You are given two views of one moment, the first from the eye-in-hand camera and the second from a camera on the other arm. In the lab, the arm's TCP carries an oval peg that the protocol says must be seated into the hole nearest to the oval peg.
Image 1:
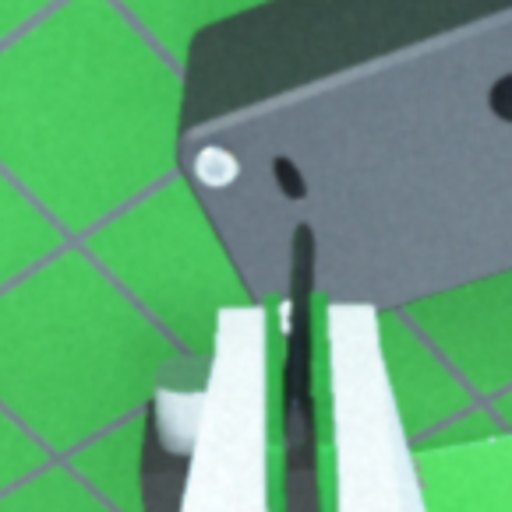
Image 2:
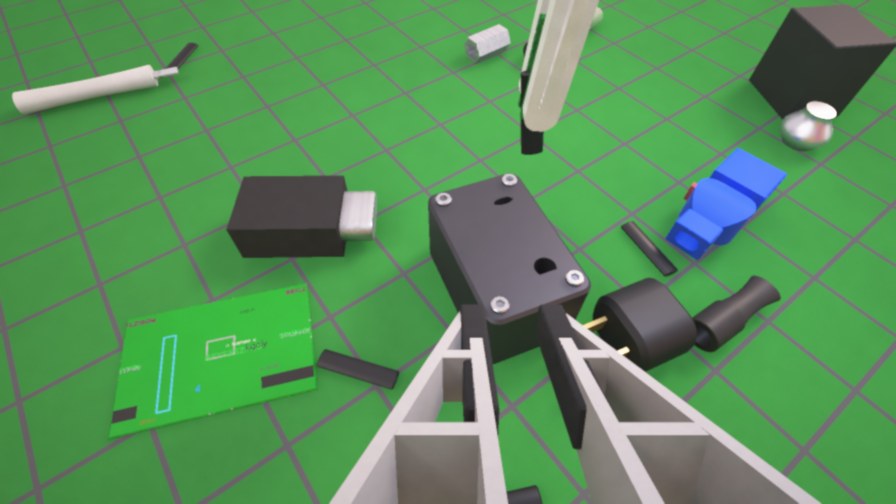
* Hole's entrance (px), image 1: (289, 179)
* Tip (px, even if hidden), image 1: (303, 242)
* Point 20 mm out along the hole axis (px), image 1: (288, 264)
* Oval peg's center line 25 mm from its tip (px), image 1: (296, 398)
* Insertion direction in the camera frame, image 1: [0.07, -0.52, 0.85]
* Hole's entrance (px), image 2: (503, 200)
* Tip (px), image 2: (531, 153)
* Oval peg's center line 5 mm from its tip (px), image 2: (532, 140)
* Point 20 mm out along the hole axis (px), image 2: (509, 159)
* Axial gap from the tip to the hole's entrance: 25 mm
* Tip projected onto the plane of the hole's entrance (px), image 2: (521, 204)
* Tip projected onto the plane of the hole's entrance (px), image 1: (303, 136)
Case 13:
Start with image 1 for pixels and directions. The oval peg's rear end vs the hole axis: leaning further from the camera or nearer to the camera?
Further
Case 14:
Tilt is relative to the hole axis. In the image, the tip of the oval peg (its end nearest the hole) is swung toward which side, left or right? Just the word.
right
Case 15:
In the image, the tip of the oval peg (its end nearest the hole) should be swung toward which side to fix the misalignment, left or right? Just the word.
left
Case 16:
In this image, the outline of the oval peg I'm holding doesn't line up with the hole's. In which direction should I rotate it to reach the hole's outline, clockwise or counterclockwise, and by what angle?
Counterclockwise, 22°.
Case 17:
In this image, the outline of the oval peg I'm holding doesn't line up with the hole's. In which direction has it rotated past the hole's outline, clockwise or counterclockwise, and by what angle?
Clockwise, 22°.
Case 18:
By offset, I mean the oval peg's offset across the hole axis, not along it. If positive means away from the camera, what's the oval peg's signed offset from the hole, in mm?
-7 mm
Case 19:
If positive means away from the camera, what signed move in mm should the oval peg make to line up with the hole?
+7 mm
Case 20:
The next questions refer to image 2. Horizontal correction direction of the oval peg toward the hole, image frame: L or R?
L
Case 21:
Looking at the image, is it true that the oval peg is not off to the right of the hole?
No
